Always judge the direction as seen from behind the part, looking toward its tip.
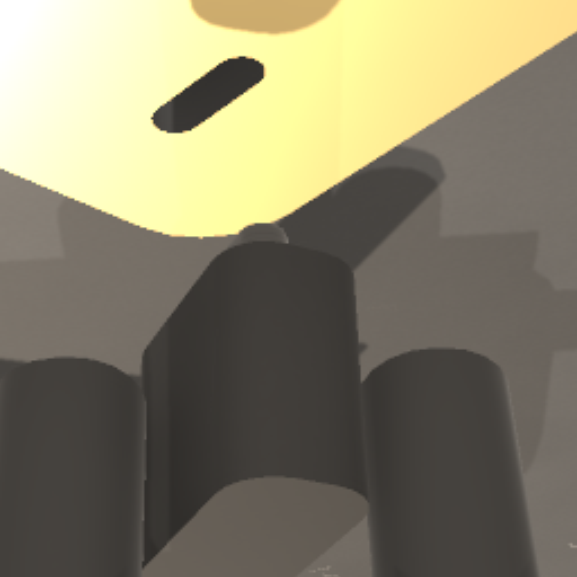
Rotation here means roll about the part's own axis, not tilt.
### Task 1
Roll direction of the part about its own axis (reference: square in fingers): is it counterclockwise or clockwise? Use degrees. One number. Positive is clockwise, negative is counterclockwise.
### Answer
25

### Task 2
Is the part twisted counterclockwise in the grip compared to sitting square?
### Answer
no
